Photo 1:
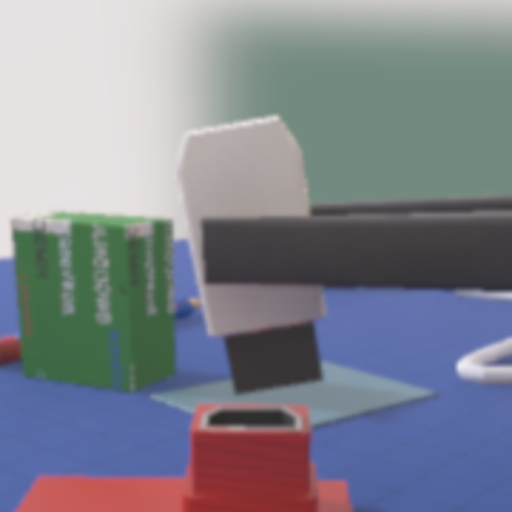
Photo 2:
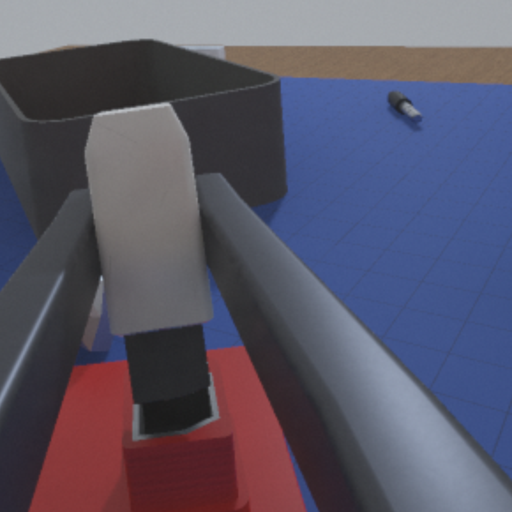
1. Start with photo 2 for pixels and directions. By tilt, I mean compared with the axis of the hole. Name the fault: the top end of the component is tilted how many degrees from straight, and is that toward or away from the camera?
11.1 degrees away from the camera

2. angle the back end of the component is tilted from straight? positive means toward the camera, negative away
-11.1°

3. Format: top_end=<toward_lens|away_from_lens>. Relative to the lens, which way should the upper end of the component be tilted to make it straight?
top_end=toward_lens

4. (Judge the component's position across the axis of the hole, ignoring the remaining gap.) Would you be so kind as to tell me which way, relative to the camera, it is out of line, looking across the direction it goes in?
Toward the camera

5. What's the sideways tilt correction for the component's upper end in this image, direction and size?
Right, 1.8°

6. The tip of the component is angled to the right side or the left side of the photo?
It is angled to the right side.

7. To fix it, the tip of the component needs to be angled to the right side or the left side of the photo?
It needs to be angled to the left side.
